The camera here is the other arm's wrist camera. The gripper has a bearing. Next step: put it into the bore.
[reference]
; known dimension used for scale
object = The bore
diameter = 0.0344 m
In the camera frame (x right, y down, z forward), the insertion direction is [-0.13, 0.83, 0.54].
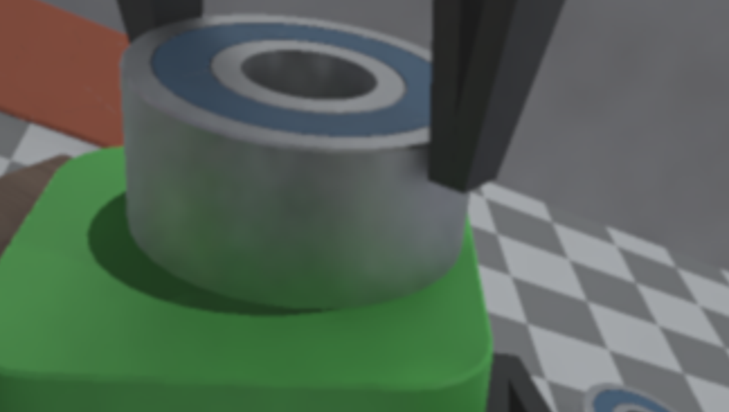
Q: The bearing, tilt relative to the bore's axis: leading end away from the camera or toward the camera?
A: away
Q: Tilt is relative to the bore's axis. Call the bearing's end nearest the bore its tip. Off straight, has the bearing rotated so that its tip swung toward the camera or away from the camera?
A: Away from the camera
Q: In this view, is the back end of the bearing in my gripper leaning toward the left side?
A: No
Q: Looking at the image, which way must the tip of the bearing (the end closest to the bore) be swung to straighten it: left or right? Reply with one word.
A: right
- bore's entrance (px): (266, 231)
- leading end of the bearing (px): (301, 220)
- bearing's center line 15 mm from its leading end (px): (309, 80)
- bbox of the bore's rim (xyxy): [87, 166, 431, 315]
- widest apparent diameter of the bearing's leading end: 335 px
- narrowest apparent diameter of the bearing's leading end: 155 px
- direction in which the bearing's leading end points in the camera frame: [-0.18, 0.80, 0.57]
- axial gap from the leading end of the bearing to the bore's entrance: 1.4 mm
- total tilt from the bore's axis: 4°
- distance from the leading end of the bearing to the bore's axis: 3.5 mm
